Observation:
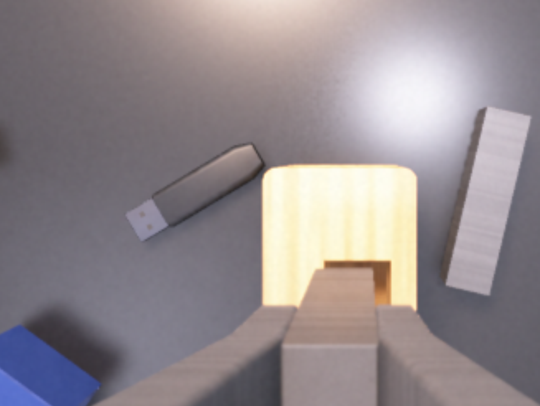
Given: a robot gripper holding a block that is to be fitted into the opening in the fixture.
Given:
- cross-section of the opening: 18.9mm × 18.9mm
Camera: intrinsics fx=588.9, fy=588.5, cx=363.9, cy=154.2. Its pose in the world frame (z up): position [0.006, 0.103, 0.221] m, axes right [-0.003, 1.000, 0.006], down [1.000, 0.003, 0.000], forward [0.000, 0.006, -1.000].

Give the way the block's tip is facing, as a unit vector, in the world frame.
[0.00, 0.01, -1.00]
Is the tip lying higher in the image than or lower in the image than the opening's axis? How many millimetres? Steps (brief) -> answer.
Tip at (343, 297), opening at (357, 293)
Gap along the axis ≈ 5.3 mm
Pushed straight in, it lands at (344, 292)
Its miss has a component of 1.2 px toward the top of the picture
Scale that way ≈ 3.57 px/mm
Offset = 1.2 / 3.57 = 0.3 mm
Answer: 0.3 mm higher
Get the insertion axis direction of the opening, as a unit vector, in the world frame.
[0.00, 0.00, -1.00]
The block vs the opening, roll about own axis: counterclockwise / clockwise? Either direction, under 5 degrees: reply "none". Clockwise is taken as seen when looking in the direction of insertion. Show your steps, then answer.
Across its tip, its midline runs from (315, 297) to (372, 297)
Matched to the opening, that would run from (315, 297) to (372, 297)
So it's rolled about 0°
Answer: none
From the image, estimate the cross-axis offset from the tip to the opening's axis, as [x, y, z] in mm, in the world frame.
[0.3, 3.7, 0.0]
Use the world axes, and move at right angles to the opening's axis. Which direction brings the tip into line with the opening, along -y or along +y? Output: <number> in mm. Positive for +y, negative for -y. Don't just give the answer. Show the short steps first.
Move right ≈ 3.7 mm, along [0.00, 1.00, 0.00]
Move toward the bottom of the picture ≈ 0.3 mm, along [1.00, 0.00, 0.00]
y: 3.7 × 1.0 + 0.3 × 0.0 = 3.7 mm
Answer: 3.7
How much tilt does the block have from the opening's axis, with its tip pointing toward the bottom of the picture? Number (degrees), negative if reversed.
0
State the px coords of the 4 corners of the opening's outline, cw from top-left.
(323, 259), (391, 259), (391, 327), (323, 327)
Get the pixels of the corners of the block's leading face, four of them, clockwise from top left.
(315, 268), (372, 268), (372, 325), (315, 325)
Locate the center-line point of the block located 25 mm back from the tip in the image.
(340, 323)
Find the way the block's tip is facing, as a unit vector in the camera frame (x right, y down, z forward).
[0.00, 0.00, 1.00]
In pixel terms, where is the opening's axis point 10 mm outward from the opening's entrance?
(357, 302)
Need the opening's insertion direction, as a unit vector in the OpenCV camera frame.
[-0.01, 0.00, 1.00]
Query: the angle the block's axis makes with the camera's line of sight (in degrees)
14
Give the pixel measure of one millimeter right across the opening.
3.6
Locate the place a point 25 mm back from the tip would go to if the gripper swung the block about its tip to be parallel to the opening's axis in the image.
(340, 323)
